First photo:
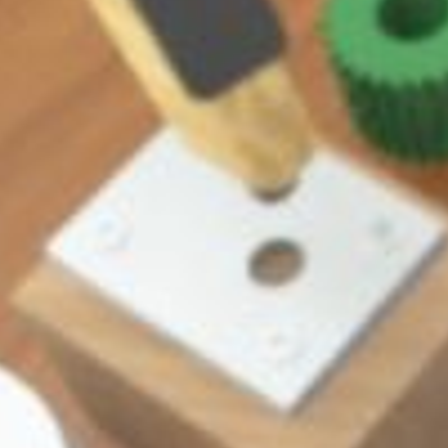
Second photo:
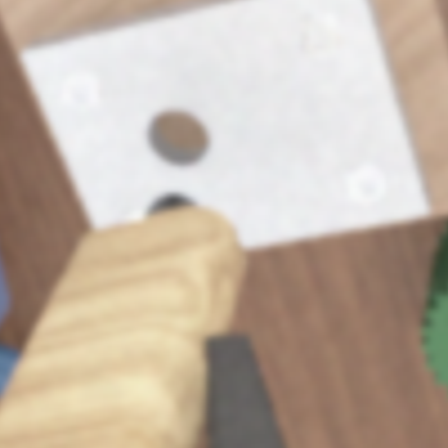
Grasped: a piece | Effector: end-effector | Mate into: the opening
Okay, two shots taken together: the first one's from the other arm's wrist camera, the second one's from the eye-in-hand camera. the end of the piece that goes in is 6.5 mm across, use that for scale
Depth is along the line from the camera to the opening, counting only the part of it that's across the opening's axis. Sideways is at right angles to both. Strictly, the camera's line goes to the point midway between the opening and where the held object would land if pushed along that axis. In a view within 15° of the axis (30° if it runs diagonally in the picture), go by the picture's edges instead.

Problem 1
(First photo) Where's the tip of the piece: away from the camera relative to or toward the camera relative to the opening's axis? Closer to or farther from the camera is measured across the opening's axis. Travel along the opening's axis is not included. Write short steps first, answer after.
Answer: The first photo: tip at [275, 183], opening at [276, 262]
The second photo: tip at [176, 218], opening at [178, 138]
Let g be the gap along the axis, d the offset away from the first photo's camera, and s the offset to the right in the first photo
s ≈ 3.5 mm
In the first photo it looks 8.5 mm out along the axis: 0.57 g + 0.82 d - 0.01 s = 8.5
In the second photo it looks 7.7 mm out along the axis: 0.52 g - 0.22 d + 0.83 s = 7.7
Solving: g = 10.5 mm, d = 3.1 mm
Final answer: away
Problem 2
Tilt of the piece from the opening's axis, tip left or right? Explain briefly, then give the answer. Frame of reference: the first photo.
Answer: Tip at [275, 183]
10 mm back along its center line: [246, 133]
If it were straight, that would be at [254, 134]
The difference has a component of 7.1 px left
At about 9.08 px/mm, that's 7.1 / 9.08 = 0.8 mm
Its rear end leans asin(0.8 / 10) = 5° that way, so its tip points right
Final answer: right
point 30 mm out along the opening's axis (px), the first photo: [211, 116]
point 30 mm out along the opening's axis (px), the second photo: [101, 283]
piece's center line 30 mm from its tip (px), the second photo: [116, 372]
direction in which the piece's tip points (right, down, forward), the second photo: [0.12, -0.46, 0.88]
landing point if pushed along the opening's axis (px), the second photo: [198, 171]
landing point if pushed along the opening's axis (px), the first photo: [295, 232]
